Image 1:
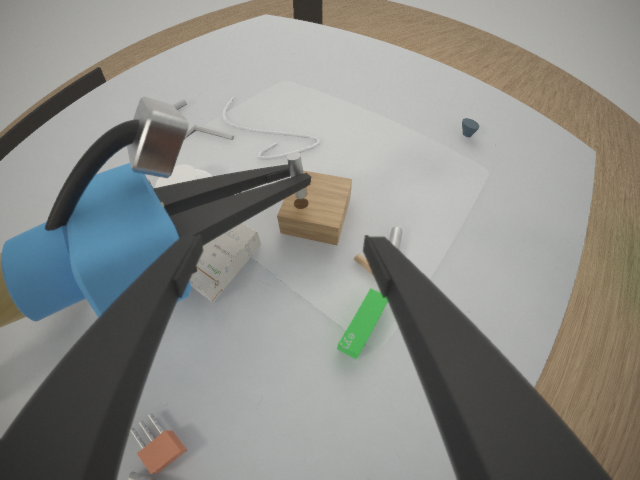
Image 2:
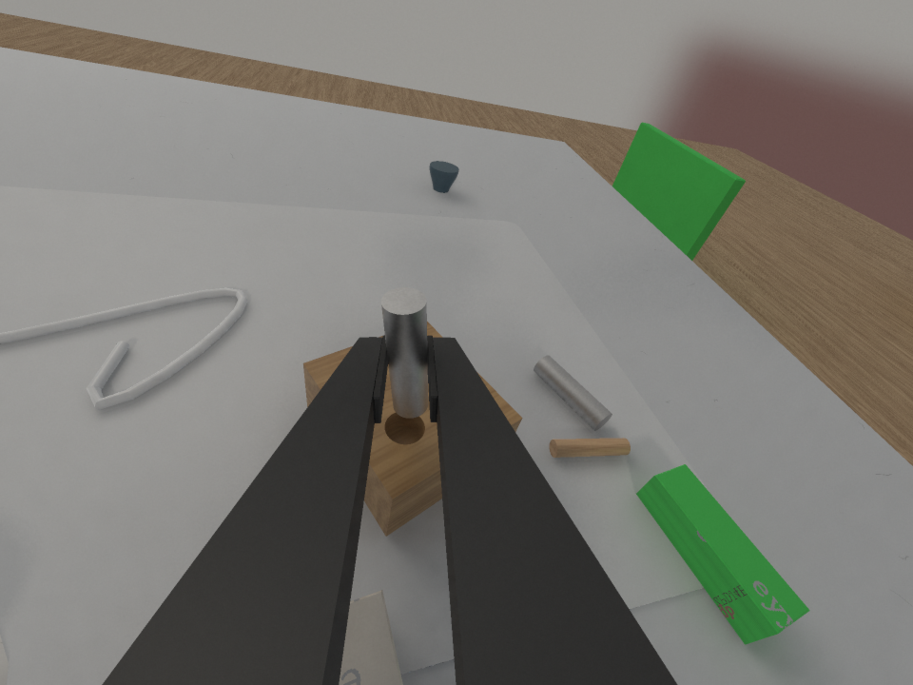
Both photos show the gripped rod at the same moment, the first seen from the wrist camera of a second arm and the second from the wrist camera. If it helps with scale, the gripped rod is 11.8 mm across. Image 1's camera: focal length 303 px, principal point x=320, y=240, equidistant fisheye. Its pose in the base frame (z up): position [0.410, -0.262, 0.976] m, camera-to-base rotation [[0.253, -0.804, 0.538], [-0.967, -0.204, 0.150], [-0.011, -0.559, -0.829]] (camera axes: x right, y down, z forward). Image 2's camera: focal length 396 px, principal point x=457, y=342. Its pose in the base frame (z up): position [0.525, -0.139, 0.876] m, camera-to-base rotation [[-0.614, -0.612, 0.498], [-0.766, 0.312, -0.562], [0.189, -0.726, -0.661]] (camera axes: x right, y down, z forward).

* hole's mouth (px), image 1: x=301, y=203
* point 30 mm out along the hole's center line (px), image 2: x=415, y=369
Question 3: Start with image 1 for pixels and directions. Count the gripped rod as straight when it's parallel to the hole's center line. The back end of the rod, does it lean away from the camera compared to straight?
Yes
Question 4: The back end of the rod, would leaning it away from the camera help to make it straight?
No
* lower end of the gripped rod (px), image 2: x=410, y=403
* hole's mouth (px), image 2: x=405, y=427
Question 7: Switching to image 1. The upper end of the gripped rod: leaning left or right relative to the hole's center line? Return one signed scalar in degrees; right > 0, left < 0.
-4.9
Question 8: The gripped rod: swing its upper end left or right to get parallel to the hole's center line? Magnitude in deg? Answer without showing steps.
right, 4.9 degrees
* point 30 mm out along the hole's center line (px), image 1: x=299, y=181
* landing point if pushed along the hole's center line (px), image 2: x=406, y=425
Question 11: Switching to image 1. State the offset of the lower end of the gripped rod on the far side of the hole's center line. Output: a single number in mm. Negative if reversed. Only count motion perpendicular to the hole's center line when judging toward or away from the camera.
-0.1
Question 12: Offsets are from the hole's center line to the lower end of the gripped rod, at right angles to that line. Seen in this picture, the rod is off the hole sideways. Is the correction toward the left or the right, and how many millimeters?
Toward the left, 0.9 mm
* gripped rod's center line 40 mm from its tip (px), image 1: x=294, y=158
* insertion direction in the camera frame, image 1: [0.01, 0.56, 0.83]
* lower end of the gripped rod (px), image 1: x=301, y=194
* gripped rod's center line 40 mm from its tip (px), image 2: x=404, y=309
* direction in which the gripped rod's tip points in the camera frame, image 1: [0.11, 0.65, 0.75]
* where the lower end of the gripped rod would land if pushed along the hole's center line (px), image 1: x=302, y=203
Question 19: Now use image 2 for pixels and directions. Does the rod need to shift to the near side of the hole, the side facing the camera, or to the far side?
near
